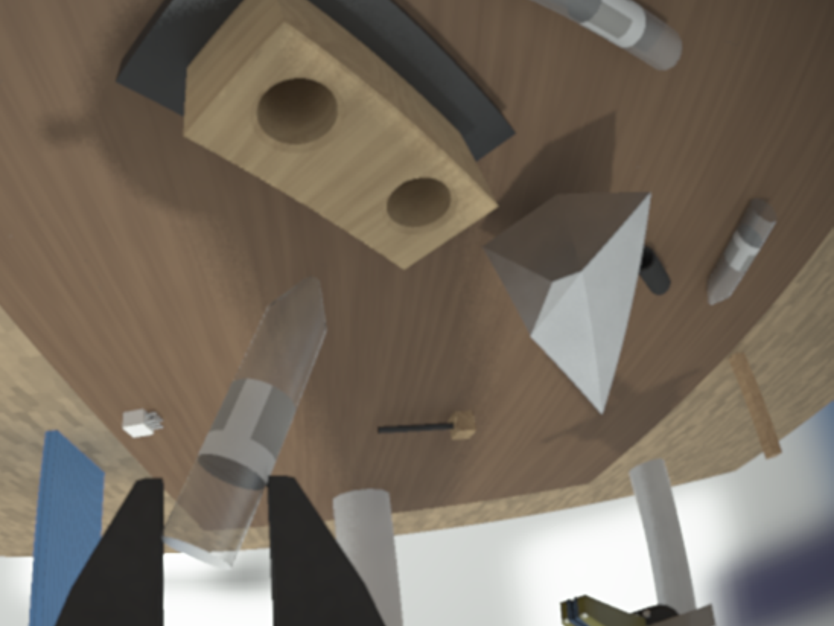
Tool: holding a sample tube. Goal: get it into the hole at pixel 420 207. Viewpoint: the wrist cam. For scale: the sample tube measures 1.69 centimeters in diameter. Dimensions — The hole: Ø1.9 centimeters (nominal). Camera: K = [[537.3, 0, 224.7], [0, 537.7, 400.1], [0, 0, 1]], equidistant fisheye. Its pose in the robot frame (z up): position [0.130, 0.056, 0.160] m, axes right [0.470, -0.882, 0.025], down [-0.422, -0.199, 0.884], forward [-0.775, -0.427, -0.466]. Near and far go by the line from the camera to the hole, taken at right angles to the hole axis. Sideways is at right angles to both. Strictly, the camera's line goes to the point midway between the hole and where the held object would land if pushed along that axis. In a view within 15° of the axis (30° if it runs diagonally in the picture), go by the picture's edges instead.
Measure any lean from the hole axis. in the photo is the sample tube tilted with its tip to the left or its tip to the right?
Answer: right

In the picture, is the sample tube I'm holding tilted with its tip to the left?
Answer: No

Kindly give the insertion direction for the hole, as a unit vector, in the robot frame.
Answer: [0.00, 0.00, -1.00]

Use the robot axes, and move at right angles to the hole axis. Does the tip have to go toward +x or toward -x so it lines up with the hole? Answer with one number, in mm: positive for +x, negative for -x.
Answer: +32

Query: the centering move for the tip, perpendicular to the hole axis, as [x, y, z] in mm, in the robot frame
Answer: [31.8, -16.1, 0.0]

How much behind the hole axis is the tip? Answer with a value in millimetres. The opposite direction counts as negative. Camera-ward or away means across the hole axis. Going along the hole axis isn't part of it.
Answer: +8

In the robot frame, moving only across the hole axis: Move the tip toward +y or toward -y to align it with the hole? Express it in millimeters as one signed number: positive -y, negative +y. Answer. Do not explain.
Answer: +16

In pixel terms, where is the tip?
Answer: (312, 281)

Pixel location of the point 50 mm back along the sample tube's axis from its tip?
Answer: (248, 433)

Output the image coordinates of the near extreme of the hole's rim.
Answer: (416, 181)

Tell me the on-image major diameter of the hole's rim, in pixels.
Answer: 67 px

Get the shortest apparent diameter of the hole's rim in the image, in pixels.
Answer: 48 px

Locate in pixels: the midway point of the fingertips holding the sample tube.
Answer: (215, 479)

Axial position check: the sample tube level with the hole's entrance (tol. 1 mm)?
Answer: no

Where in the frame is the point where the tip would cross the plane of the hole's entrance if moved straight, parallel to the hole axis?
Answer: (308, 254)
